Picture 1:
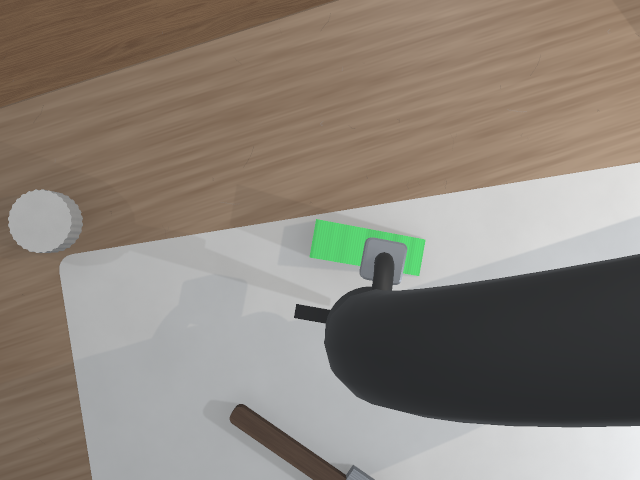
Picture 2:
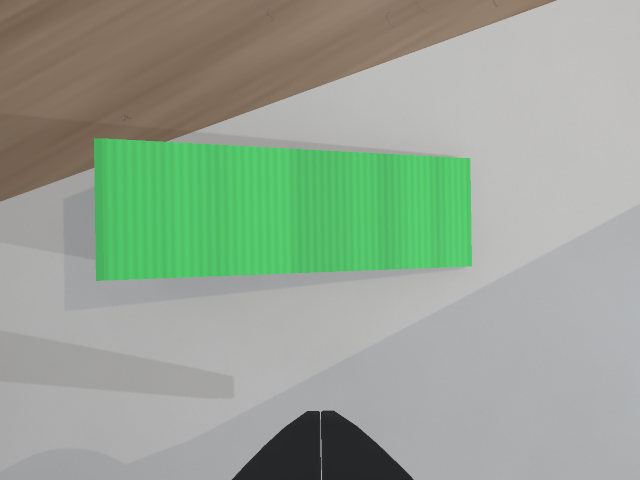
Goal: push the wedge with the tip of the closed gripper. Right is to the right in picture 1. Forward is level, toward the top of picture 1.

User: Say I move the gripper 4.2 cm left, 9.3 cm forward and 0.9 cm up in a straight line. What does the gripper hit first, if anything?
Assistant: The wedge
